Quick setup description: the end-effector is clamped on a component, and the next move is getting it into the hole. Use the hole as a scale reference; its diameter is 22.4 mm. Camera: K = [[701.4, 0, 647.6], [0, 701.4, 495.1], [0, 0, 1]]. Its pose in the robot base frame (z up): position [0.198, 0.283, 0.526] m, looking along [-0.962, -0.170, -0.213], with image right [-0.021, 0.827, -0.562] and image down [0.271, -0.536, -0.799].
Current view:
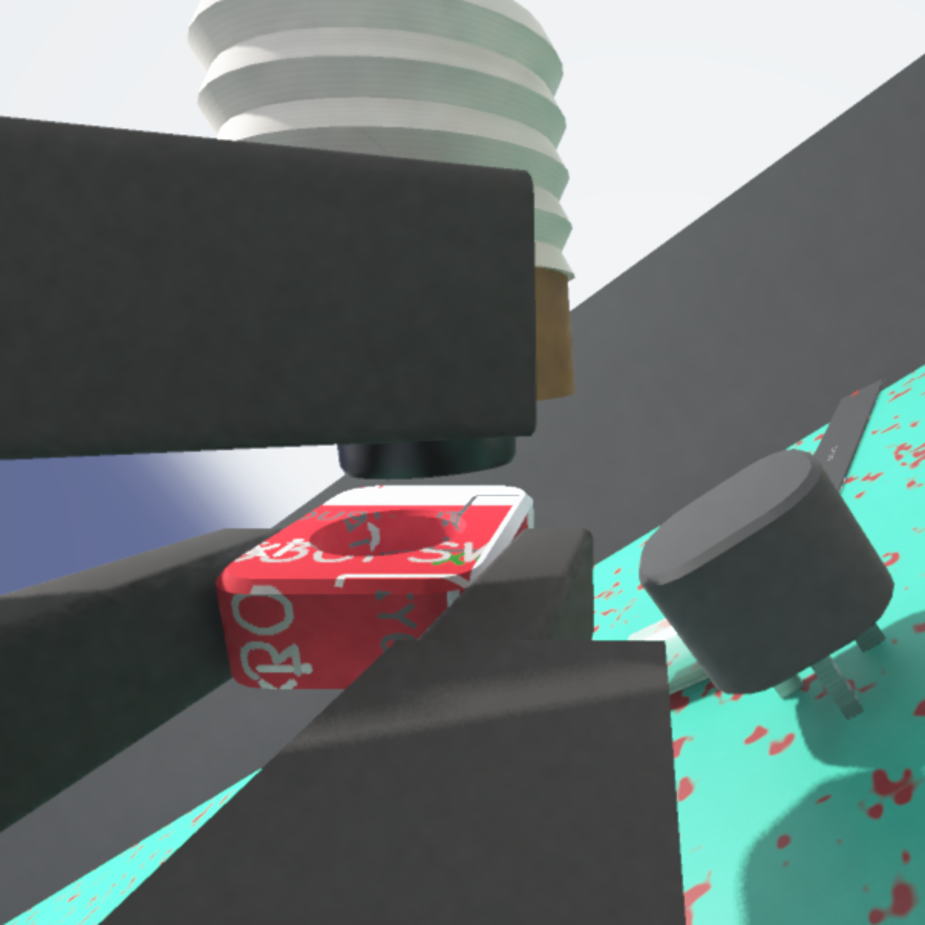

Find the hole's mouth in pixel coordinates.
(390, 530)
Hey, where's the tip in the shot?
(431, 465)
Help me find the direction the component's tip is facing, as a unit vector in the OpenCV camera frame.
[0.04, 0.98, 0.20]
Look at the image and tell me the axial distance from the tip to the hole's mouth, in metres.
0.018
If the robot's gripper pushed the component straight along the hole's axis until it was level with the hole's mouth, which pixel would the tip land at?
(444, 609)
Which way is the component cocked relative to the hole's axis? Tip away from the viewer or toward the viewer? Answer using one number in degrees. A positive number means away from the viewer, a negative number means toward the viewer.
-4.7
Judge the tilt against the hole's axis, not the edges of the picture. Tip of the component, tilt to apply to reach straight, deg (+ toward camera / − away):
-4.7°
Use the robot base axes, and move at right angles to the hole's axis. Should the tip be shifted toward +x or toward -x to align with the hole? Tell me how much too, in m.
0.030 m -x
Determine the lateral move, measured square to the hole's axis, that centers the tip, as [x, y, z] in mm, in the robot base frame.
[-30.2, -15.0, 10.2]
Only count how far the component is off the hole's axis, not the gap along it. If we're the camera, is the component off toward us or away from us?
toward us
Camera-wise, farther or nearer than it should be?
Nearer
